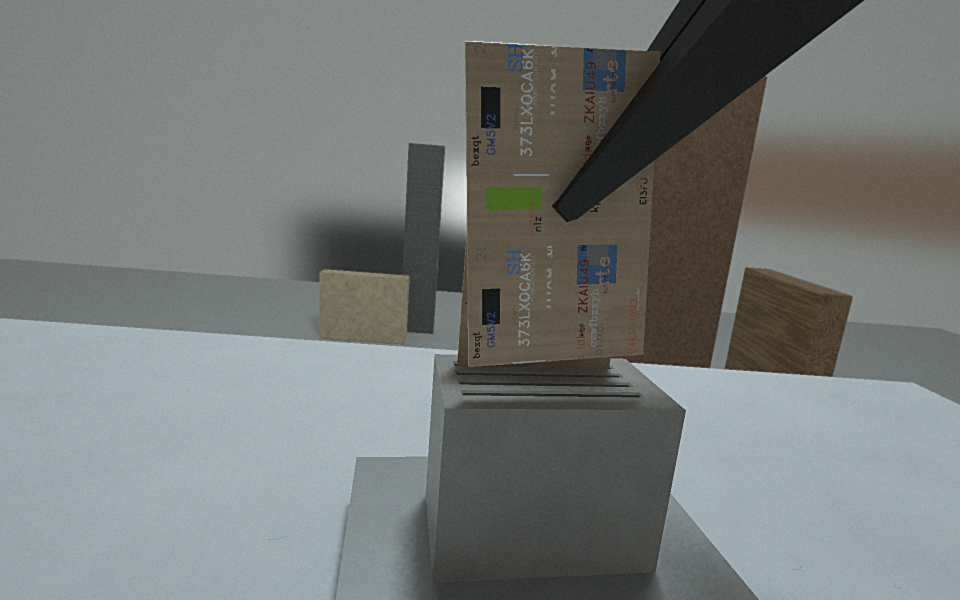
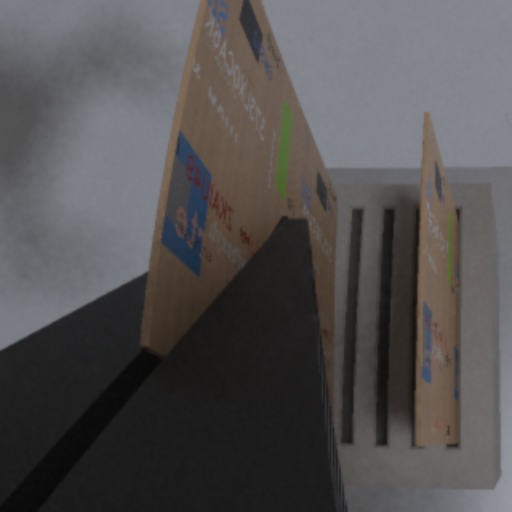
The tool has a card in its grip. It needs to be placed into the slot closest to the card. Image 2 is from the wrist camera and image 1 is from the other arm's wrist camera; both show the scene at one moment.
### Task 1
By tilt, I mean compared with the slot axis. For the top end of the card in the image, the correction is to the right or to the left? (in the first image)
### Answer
right

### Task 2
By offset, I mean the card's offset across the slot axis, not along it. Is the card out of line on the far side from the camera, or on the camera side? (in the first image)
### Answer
On the camera side, 1.3 mm.

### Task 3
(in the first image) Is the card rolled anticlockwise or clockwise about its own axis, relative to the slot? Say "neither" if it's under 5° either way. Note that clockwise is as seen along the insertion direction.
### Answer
neither

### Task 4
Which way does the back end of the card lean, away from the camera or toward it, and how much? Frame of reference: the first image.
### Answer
Away from the camera, 2 degrees.

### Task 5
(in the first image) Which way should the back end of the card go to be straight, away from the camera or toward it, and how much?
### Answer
Toward the camera, 2 degrees.
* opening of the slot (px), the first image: (554, 393)
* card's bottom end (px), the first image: (558, 360)
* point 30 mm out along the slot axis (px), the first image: (566, 297)
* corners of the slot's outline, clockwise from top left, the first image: (462, 390), (638, 393), (642, 396), (463, 394)
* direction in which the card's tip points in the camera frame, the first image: [0.01, 0.98, 0.19]
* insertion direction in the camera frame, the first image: [-0.08, 0.97, 0.24]
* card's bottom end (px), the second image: (332, 311)
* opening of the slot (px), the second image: (350, 322)
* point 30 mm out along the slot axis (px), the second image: (313, 295)
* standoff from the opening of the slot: 11.2 mm
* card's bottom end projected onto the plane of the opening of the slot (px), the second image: (344, 320)
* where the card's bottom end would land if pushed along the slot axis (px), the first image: (554, 395)

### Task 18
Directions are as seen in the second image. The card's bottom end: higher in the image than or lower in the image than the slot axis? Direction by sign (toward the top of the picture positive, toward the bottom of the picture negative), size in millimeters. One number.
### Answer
+0.3
